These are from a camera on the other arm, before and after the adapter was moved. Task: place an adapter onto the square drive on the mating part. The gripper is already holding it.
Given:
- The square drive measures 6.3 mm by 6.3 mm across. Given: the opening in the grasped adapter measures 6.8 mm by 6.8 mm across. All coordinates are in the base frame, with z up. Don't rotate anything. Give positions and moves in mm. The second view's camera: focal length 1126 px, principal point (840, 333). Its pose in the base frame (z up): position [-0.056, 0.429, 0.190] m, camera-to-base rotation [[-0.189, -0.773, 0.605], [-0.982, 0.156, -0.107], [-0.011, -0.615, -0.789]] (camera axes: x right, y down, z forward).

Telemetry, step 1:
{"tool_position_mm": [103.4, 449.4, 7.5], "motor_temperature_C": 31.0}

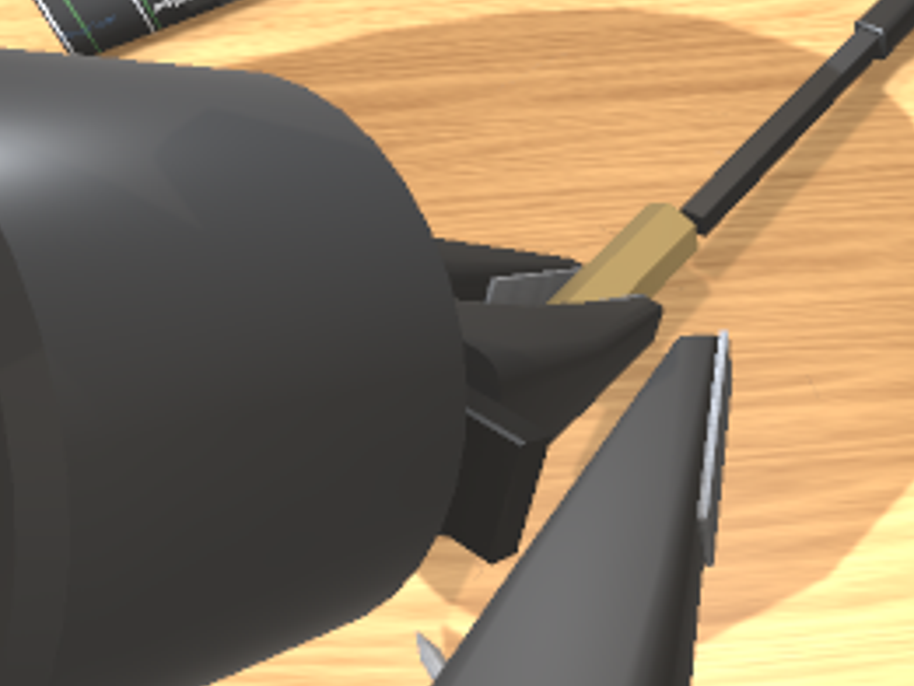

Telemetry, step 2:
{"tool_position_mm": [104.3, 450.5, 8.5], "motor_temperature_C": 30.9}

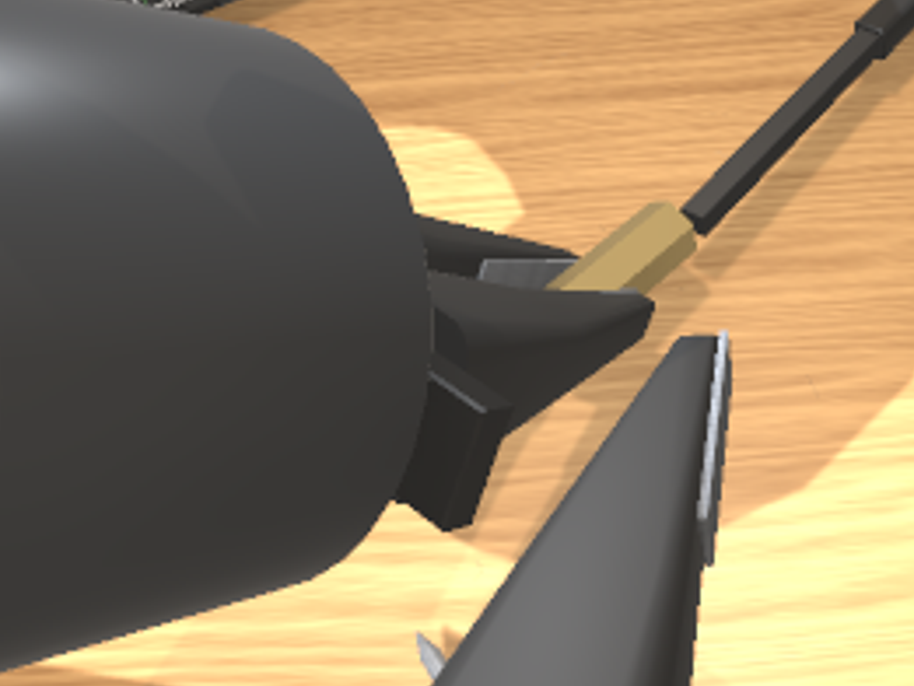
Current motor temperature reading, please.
30.9 C
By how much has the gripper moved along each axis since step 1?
[0.9, 1.1, 1.0]
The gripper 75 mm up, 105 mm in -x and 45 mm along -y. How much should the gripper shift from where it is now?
[-105.0, -45.0, 75.0]
